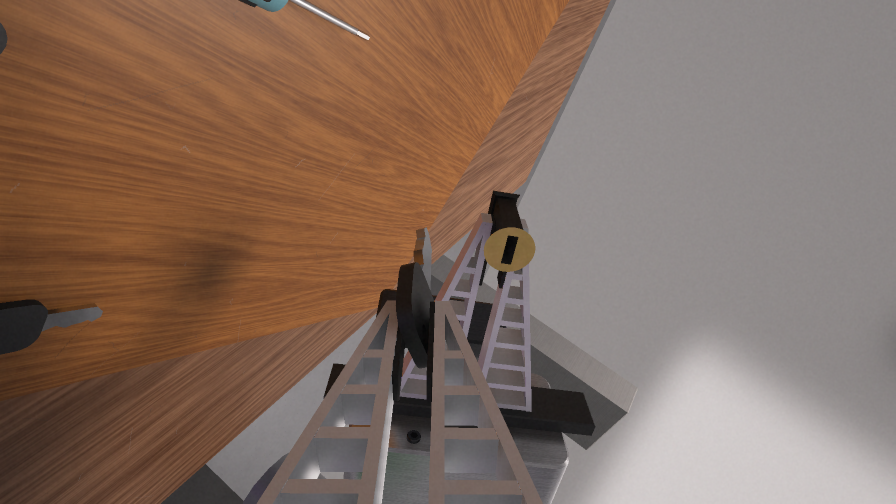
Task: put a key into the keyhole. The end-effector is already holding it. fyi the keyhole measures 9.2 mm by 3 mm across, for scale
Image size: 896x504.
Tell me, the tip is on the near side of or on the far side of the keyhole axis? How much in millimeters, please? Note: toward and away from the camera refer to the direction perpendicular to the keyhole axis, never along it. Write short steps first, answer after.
Tip at (423, 231), keyhole at (509, 250)
Gap along the axis ≈ 1.4 mm
Pushed straight in, it lands at (423, 229)
Its miss has a component of 27.5 px to the near side
Scale that way ≈ 3.14 px/mm
Offset = 27.5 / 3.14 = 8.8 mm
Final answer: near side, 8.8 mm
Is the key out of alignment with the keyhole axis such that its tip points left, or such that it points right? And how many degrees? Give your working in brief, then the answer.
Tip at (423, 231)
30 mm back along its center line: (418, 312)
If it were straight, that would be at (418, 297)
The difference has a component of 1.8 px left
At about 4.52 px/mm, that's 1.8 / 4.52 = 0.4 mm
Its rear end leans asin(0.4 / 30) = 1° that way, so its tip points right
Final answer: right, 1°
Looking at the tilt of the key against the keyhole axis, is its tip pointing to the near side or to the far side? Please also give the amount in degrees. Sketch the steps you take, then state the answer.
Tip at (423, 231)
30 mm back along its center line: (418, 312)
If it were straight, that would be at (418, 297)
The difference has a component of 16.2 px to the far side
At about 3.67 px/mm, that's 16.2 / 3.67 = 4.4 mm
Its rear end leans asin(4.4 / 30) = 8° that way, so its tip points to the near side
Final answer: near side, 8°
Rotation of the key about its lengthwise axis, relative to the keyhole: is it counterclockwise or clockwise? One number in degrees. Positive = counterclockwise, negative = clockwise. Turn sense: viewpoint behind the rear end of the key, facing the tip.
+24
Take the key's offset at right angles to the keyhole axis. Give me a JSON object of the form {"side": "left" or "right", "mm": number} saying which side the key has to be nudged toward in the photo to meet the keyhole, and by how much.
{"side": "right", "mm": 23.2}
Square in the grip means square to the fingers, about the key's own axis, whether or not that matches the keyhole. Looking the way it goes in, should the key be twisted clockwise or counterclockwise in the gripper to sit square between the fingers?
It should be twisted clockwise in the gripper.
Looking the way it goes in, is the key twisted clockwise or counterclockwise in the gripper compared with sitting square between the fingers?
It's twisted counterclockwise in the gripper.
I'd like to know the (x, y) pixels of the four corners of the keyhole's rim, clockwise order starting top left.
(507, 235), (518, 236), (510, 264), (500, 263)
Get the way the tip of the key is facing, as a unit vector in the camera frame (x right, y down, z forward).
[0.00, -0.63, 0.77]
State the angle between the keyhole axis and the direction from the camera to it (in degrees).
31°
